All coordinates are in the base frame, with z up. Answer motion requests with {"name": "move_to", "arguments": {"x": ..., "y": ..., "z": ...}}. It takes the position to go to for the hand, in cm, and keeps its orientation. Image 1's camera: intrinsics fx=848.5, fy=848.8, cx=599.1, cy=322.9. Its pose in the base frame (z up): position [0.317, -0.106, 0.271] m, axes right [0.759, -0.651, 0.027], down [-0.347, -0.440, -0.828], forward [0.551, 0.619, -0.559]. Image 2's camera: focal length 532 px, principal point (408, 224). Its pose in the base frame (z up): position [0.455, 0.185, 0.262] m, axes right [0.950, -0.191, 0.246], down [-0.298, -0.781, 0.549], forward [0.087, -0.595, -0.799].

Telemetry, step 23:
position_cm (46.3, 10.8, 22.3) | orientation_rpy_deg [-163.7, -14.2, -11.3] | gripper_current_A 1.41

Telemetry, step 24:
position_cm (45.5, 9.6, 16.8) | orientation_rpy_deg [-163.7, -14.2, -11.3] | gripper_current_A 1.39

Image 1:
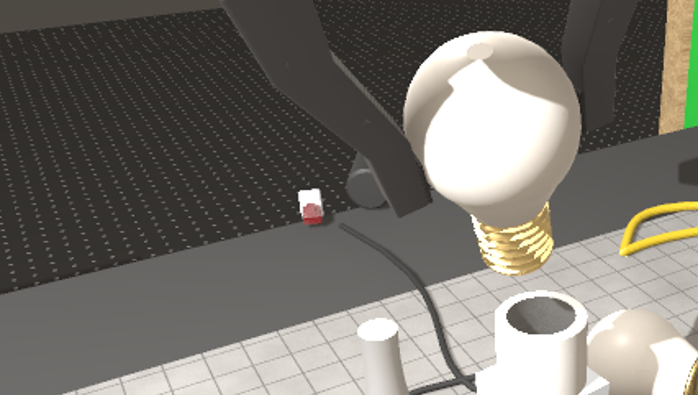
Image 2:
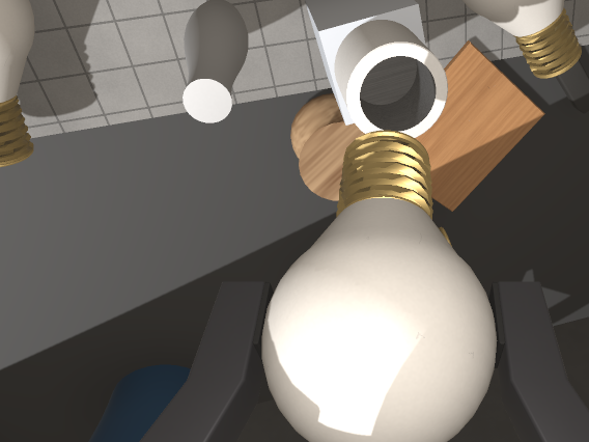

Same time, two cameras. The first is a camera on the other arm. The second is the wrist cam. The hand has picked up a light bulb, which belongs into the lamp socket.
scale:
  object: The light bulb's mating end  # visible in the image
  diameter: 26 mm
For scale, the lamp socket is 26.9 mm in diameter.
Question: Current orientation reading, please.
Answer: [-163.7, -14.2, -11.3]

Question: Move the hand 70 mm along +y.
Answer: {"name": "move_to", "arguments": {"x": 45.5, "y": 16.6, "z": 16.8}}

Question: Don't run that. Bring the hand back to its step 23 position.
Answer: {"name": "move_to", "arguments": {"x": 46.3, "y": 10.8, "z": 22.3}}
